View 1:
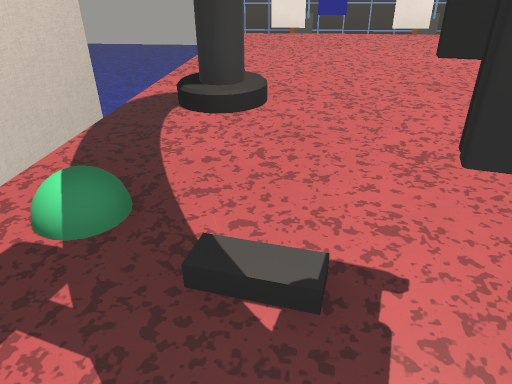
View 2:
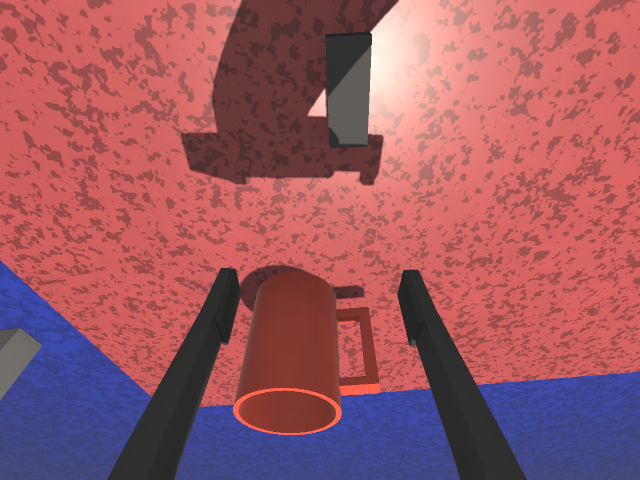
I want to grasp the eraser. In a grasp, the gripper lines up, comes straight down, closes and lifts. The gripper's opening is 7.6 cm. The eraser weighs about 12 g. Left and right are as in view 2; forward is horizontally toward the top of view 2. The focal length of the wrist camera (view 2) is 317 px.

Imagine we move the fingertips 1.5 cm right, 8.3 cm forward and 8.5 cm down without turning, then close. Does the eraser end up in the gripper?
Yes.
